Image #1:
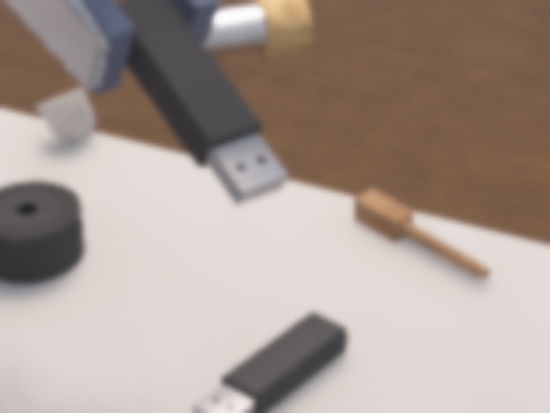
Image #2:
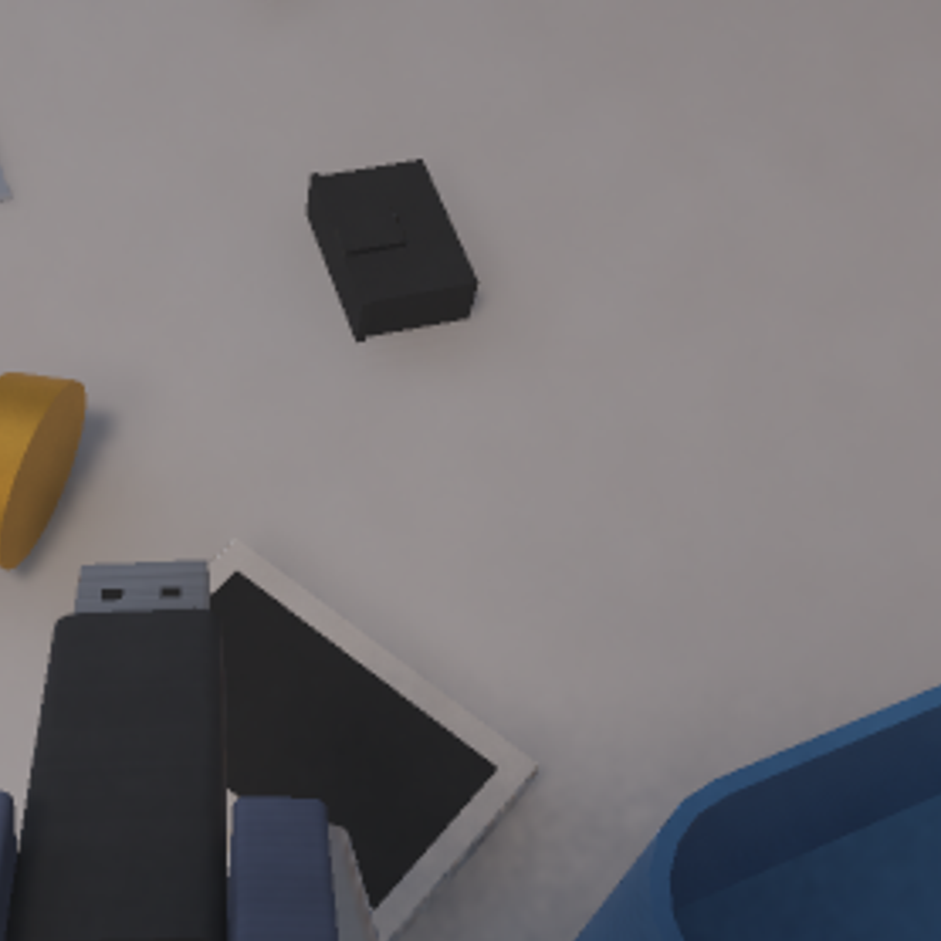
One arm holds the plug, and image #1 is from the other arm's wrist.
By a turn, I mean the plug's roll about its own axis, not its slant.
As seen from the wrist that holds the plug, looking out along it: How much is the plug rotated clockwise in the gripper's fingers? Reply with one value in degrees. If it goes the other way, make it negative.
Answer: -5
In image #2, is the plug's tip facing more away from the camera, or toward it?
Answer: Away
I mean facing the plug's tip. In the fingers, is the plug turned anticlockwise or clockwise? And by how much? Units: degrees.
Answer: 5° clockwise
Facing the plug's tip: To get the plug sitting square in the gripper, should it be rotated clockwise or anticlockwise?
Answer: Anticlockwise
